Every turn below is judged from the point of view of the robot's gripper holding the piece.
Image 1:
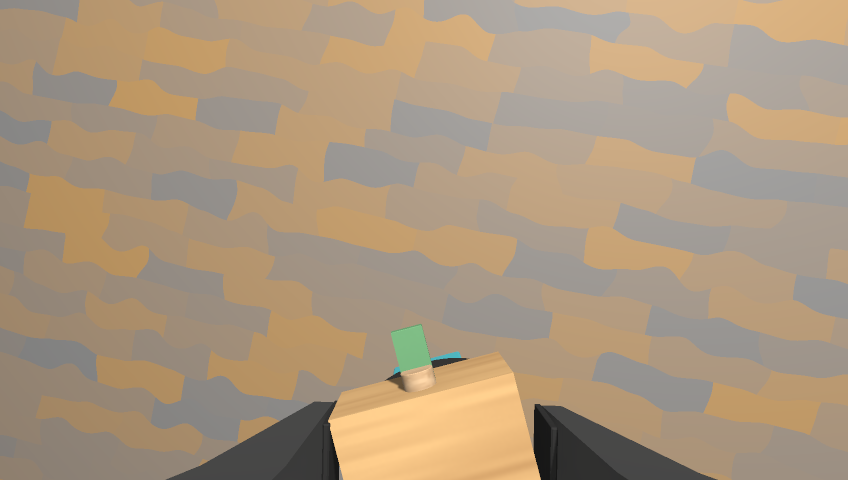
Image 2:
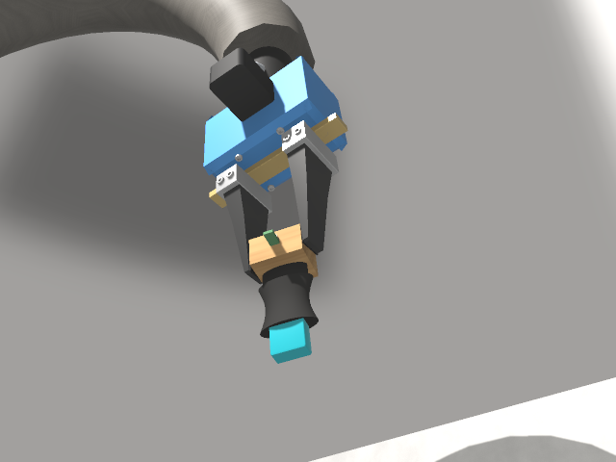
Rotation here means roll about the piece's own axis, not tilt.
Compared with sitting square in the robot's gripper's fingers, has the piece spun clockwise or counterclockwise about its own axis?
counterclockwise
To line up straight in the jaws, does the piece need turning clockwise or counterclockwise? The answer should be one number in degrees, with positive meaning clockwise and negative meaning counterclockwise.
+15.6
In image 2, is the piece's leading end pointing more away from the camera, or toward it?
toward
